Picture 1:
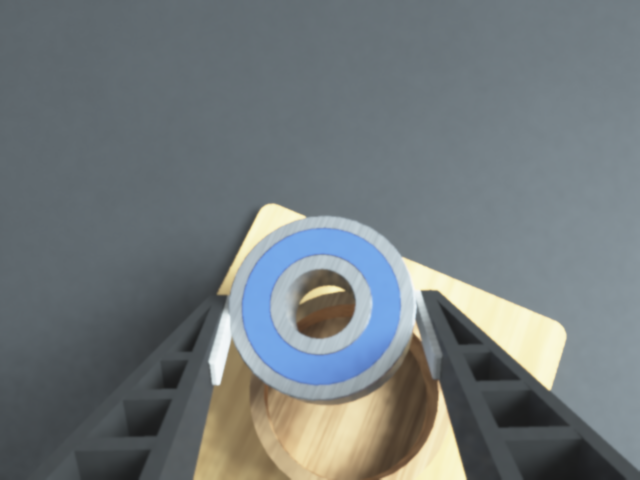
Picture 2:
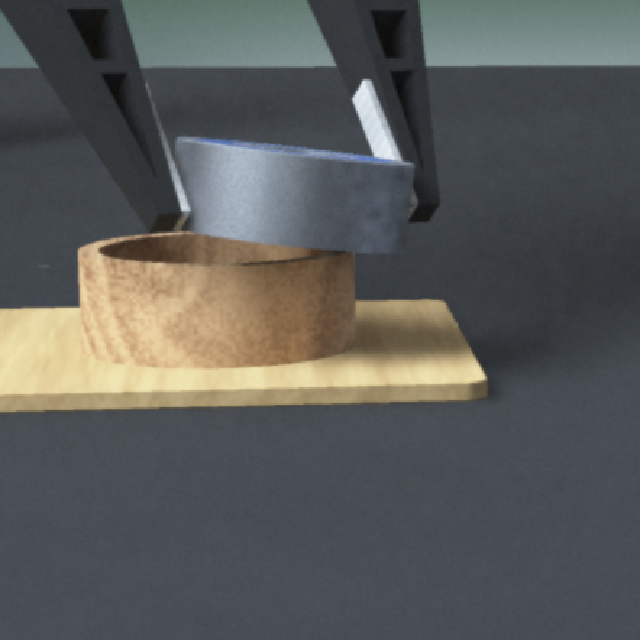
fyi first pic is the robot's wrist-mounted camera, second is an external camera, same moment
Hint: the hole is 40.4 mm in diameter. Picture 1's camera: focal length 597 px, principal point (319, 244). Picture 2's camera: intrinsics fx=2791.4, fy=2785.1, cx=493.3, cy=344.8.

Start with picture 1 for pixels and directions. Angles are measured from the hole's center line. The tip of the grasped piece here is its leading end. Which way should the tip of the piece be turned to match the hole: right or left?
Left

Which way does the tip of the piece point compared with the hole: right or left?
Right

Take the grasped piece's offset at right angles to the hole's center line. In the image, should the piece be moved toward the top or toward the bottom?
Bottom

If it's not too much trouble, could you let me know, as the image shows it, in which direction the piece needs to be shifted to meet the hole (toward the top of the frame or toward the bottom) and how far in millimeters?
Toward the bottom of the frame, 16.2 mm
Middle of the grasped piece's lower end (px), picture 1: (327, 317)
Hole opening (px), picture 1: (351, 389)
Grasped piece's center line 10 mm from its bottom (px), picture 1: (322, 308)
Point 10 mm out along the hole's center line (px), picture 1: (355, 385)
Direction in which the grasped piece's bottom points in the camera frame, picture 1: [0.12, 0.32, 0.94]
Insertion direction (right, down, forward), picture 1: [-0.02, 0.33, 0.94]
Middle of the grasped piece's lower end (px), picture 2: (286, 238)
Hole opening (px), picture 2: (216, 247)
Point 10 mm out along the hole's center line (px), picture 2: (215, 189)
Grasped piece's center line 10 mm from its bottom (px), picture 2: (292, 179)
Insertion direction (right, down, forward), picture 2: [0.01, 0.99, 0.17]
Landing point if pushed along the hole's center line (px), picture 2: (286, 256)
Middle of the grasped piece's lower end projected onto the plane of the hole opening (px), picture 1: (327, 320)
